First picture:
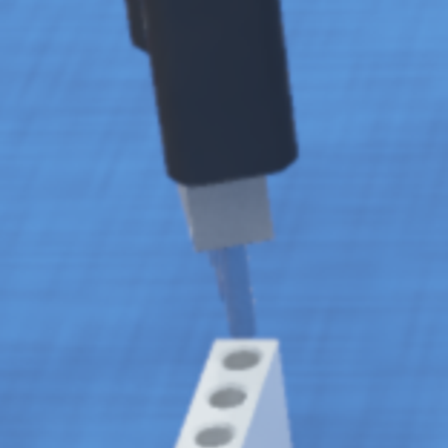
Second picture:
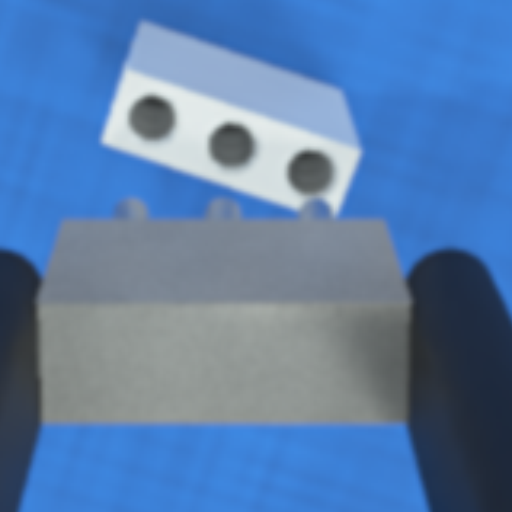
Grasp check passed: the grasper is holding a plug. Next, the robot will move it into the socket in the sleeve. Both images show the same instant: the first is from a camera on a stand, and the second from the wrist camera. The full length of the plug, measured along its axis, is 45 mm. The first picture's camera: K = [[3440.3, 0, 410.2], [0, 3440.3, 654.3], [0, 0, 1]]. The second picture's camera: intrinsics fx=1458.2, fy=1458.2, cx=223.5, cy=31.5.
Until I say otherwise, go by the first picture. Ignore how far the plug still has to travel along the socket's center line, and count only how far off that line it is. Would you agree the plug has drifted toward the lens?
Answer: Yes

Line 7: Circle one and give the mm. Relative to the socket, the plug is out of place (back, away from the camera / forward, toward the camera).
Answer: Forward, toward the camera, 1 mm

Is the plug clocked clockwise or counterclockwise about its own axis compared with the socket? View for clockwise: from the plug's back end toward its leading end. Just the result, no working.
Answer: counterclockwise

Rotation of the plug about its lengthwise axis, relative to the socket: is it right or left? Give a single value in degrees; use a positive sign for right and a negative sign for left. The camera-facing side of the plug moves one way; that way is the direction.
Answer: 20
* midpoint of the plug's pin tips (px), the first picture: (233, 296)
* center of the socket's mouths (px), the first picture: (227, 395)
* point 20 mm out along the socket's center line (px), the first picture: (213, 297)
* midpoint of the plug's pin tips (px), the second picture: (223, 215)
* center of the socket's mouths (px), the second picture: (231, 146)
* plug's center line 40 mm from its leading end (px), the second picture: (223, 342)
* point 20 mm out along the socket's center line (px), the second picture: (232, 190)
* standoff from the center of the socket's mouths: 0.020 m
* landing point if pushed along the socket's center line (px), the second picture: (223, 169)
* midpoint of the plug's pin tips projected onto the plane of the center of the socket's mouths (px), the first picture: (246, 395)
